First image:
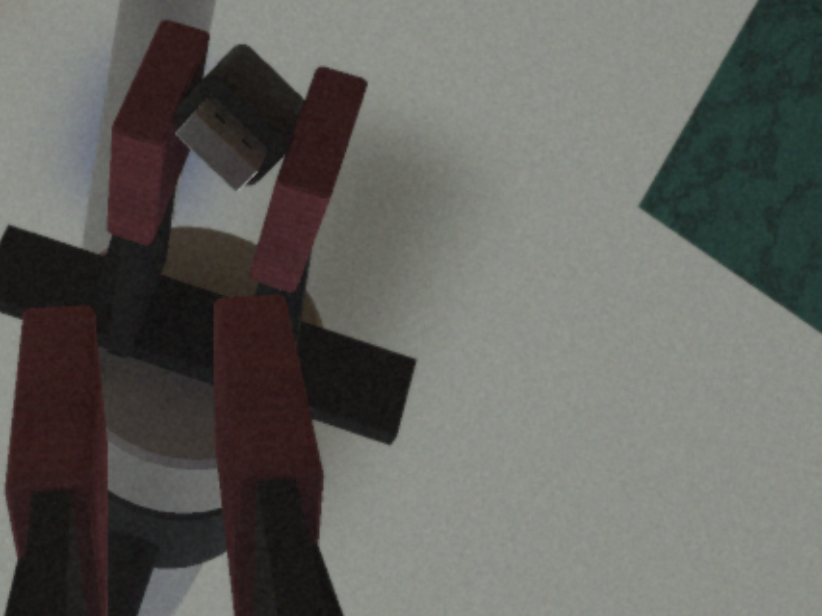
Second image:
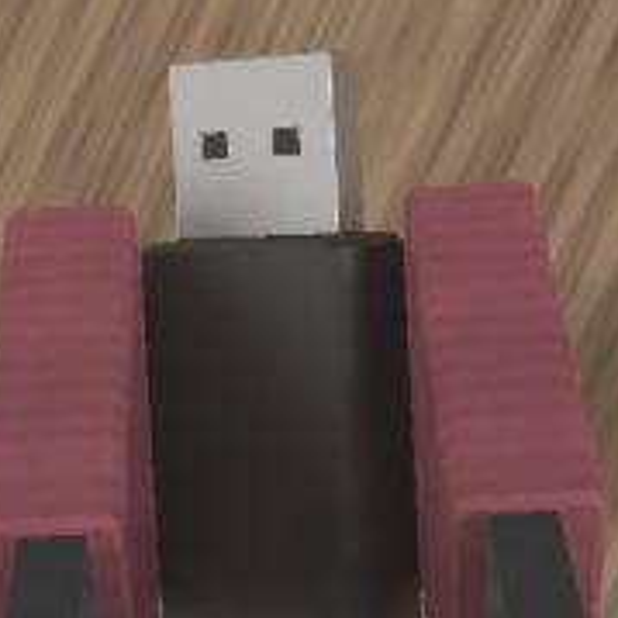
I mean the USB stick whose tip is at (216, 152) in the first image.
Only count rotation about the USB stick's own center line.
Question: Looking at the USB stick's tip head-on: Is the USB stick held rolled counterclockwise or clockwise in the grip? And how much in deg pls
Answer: 27° clockwise
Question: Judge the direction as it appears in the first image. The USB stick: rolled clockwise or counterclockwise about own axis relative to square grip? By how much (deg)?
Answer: 27° clockwise
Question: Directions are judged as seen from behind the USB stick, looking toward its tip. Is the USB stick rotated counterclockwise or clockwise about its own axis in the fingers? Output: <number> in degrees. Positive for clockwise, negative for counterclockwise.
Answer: -27
